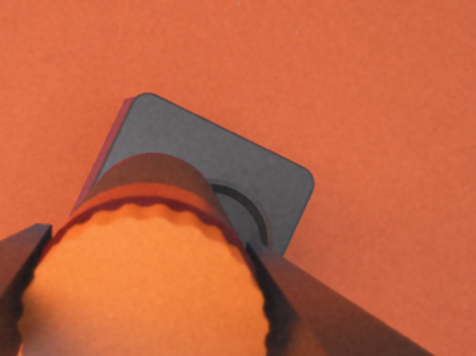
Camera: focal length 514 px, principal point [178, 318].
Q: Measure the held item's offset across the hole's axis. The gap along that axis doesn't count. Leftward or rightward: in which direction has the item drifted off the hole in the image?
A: Leftward

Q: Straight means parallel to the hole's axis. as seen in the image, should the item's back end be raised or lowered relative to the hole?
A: it should be raised.

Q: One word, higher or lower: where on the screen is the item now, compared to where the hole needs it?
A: lower

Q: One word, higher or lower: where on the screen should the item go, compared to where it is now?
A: higher

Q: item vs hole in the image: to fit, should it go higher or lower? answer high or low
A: high

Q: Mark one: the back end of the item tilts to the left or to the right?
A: left

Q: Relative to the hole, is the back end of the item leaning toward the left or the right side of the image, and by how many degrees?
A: Toward the left side, 2 degrees

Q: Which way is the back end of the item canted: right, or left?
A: It's canted left.
